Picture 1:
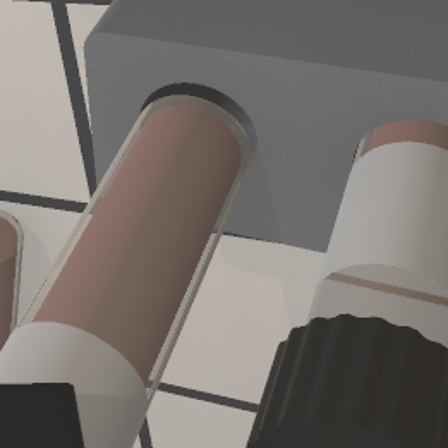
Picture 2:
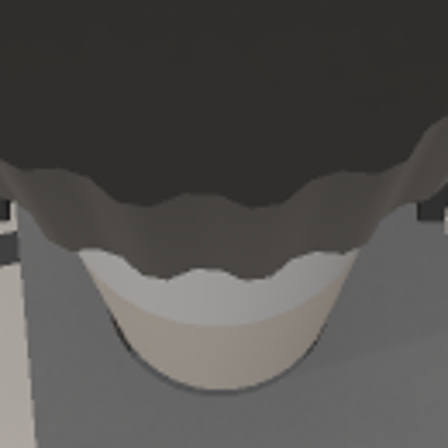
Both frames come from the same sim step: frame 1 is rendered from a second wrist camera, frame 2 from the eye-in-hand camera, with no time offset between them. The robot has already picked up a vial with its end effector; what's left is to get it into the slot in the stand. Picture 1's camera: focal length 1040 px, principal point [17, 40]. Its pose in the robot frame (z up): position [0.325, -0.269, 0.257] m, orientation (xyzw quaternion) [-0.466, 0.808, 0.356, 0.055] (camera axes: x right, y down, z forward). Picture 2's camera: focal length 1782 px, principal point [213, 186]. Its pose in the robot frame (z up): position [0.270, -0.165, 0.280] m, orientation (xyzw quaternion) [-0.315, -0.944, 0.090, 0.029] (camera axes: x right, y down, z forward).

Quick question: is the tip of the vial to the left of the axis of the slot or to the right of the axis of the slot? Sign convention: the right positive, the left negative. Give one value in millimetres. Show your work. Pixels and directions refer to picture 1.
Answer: Leading end at [194, 141], slot at [197, 133]
Gap along the axis ≈ 1.8 mm
Pushed straight in, it lands at [197, 134]
Its miss has a component of 1.0 px to the right
Scale that way ≈ 6.42 px/mm
Offset = 1.0 / 6.42 = 0.2 mm
So: +0.2
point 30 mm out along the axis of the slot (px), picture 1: [133, 262]
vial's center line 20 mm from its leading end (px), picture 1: [153, 223]
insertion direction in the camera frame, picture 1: [0.42, -0.52, 0.74]
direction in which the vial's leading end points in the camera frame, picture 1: [0.42, -0.52, 0.74]
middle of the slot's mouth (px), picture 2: [219, 282]
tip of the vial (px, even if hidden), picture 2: [221, 278]
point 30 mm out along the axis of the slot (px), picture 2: [220, 222]
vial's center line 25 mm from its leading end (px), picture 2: [219, 229]
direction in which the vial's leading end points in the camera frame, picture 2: [0.01, 0.19, 0.98]
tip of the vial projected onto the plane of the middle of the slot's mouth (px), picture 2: [221, 281]
